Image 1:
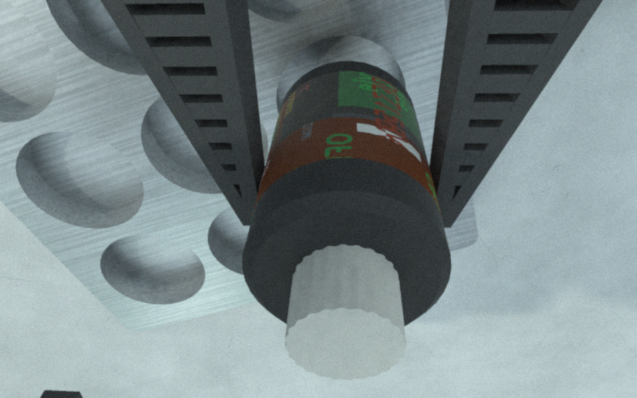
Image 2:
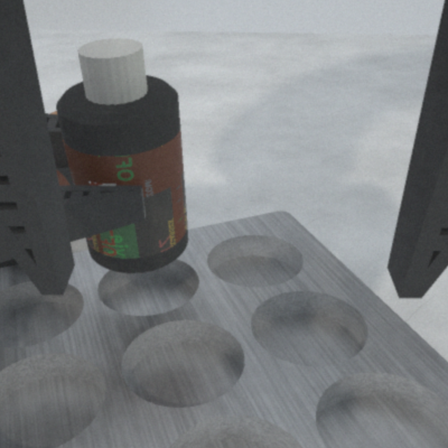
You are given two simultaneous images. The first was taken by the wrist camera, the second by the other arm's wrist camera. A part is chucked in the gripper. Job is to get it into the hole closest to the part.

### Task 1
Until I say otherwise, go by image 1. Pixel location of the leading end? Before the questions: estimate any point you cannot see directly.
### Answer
[346, 124]

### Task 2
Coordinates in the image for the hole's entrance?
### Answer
[341, 101]

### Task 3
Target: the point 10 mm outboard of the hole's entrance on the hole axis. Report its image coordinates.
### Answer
[344, 117]

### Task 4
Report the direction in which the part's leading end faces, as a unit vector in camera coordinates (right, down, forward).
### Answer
[0.04, -0.62, 0.78]

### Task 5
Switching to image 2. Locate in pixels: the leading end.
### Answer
[139, 245]

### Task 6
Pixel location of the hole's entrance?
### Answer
[148, 283]

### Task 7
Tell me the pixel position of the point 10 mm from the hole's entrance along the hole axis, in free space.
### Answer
[145, 260]

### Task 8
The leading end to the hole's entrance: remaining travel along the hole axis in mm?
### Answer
16.4 mm

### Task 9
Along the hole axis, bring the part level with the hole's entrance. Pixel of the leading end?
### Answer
[144, 283]

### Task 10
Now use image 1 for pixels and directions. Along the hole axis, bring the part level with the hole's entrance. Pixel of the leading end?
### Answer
[341, 96]

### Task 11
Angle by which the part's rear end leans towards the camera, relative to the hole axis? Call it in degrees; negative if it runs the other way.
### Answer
1

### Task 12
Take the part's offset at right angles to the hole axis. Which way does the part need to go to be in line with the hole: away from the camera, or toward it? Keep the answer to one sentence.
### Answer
It needs to go away from the camera.

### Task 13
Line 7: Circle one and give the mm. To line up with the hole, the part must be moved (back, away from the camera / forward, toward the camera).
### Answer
Back, away from the camera, 1.6 mm

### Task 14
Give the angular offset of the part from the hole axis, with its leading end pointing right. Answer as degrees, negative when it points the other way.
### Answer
6

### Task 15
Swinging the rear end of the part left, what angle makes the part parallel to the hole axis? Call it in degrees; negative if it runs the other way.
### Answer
-6

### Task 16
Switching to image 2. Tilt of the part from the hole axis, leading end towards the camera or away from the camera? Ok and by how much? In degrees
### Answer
Away, 6°

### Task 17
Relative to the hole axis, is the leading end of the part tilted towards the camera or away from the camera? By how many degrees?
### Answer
Away, 6°
